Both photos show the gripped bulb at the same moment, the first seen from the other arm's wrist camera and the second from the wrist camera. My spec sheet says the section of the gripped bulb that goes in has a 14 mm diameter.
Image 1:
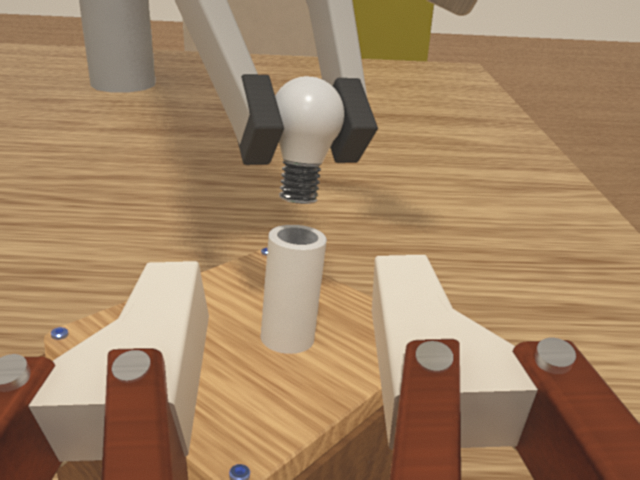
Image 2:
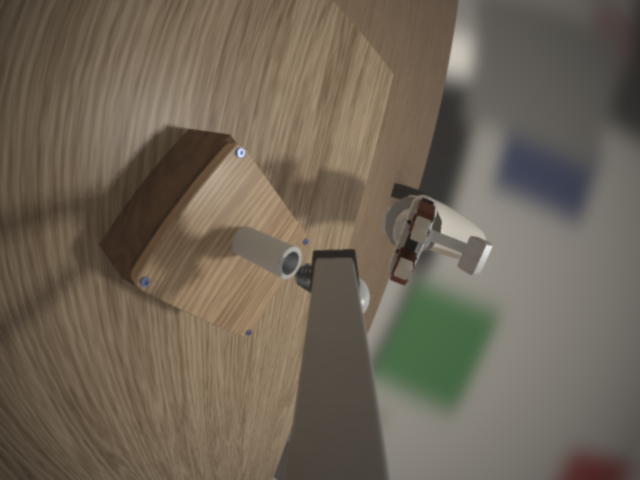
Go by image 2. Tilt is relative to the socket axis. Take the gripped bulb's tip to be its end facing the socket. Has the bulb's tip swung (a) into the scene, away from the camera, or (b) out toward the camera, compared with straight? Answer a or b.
a
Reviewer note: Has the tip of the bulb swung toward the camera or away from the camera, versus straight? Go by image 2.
The tip has swung 8° away from the camera.
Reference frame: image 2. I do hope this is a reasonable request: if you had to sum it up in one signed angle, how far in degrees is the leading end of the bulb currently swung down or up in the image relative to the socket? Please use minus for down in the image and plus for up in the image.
+4°
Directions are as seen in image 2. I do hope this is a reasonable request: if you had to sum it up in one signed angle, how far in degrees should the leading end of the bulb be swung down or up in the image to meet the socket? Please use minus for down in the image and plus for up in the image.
-4°
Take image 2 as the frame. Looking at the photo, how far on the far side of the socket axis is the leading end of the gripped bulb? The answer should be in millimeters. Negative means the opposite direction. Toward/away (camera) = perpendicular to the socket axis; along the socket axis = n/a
-2.2
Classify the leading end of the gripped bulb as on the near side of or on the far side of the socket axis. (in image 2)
near side
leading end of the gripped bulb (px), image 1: [298, 199]
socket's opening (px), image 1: [297, 236]
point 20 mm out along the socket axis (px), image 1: [303, 182]
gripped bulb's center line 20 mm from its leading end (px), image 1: [304, 142]
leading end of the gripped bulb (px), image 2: [303, 274]
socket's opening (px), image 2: [290, 263]
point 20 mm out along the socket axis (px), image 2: [318, 276]
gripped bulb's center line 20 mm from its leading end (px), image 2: [330, 289]
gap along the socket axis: 12.5 mm
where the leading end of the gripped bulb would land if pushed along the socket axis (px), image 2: [287, 266]
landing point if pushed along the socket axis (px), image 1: [295, 232]
